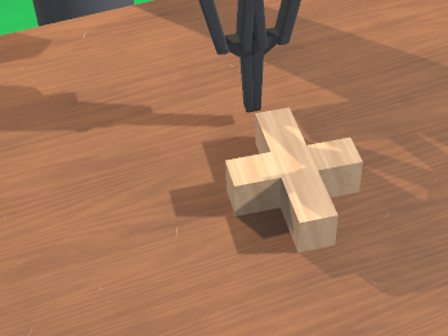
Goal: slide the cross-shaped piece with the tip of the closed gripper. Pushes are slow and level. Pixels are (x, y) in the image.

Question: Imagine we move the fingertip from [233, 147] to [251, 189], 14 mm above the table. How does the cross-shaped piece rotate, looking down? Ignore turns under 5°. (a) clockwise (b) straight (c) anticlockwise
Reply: c
